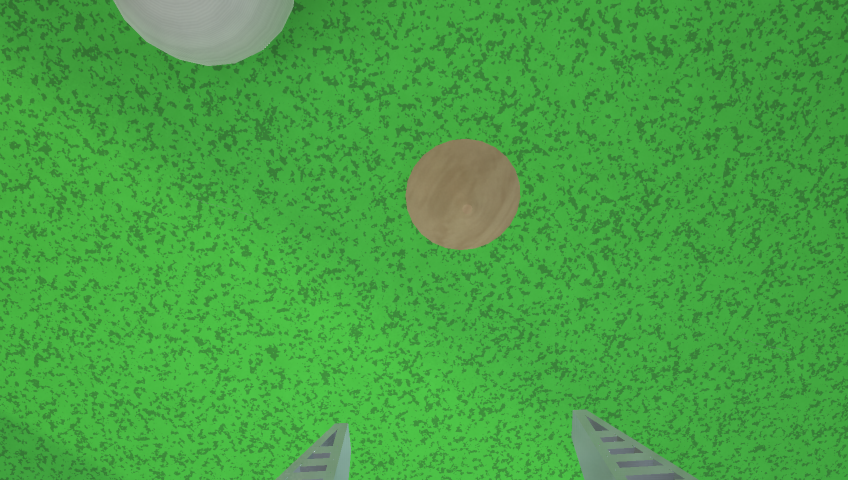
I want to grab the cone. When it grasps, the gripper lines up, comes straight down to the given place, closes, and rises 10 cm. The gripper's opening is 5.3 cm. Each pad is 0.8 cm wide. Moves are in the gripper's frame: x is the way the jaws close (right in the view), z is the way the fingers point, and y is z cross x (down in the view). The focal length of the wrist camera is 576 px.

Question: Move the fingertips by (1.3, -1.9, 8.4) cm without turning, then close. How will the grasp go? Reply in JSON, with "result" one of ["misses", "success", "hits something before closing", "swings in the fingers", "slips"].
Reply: {"result": "misses"}

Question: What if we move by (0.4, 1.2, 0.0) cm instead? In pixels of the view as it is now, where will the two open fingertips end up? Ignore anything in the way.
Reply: (371, 475) and (587, 463)

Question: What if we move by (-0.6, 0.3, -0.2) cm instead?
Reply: (323, 455) and (547, 442)

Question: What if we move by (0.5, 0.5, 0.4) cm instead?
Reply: (374, 440) and (588, 428)
